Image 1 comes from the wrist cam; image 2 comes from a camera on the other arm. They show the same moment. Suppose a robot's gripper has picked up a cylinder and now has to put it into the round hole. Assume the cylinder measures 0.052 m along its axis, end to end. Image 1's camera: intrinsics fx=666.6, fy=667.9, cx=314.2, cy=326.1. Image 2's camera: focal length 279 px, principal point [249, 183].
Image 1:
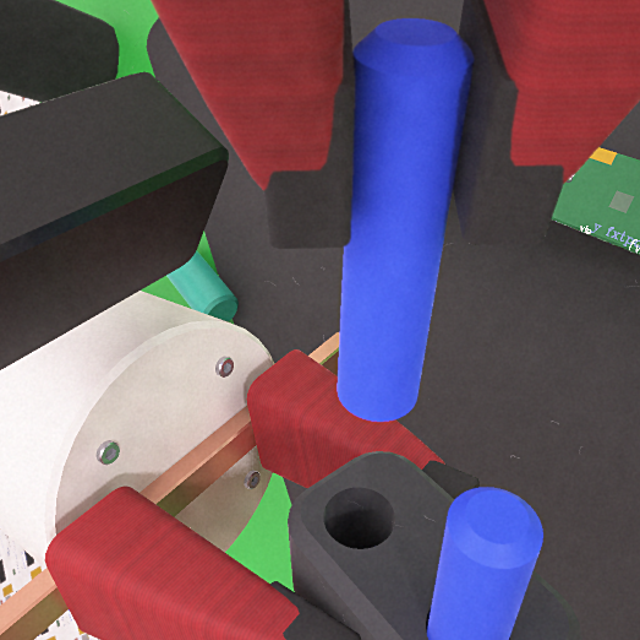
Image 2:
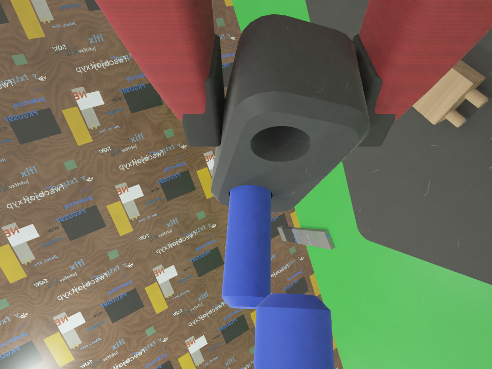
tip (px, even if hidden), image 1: [376, 399]
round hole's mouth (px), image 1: [359, 516]
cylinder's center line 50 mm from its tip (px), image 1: [413, 53]
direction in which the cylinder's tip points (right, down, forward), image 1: [-0.01, 0.74, 0.67]
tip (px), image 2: [292, 295]
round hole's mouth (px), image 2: [280, 145]
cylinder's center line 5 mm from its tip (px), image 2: [292, 330]
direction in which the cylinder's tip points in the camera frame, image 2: [0.05, -0.91, 0.42]
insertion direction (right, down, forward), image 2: [0.04, -0.89, 0.46]
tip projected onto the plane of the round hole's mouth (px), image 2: [288, 149]
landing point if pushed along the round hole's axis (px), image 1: [370, 513]
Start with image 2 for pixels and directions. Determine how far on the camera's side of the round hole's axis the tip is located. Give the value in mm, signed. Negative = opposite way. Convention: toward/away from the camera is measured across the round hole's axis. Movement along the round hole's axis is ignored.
-1
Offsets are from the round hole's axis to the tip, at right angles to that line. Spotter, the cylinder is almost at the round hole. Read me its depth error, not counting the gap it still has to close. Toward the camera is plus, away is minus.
-1 mm
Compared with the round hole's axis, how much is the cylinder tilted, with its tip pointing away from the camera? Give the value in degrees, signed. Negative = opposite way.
-3
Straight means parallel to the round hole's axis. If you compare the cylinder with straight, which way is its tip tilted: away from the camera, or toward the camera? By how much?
Toward the camera, 3 degrees
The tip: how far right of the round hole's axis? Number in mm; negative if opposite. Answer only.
2
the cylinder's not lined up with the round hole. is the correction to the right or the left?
to the left
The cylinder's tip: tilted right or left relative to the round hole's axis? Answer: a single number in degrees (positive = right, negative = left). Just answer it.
1
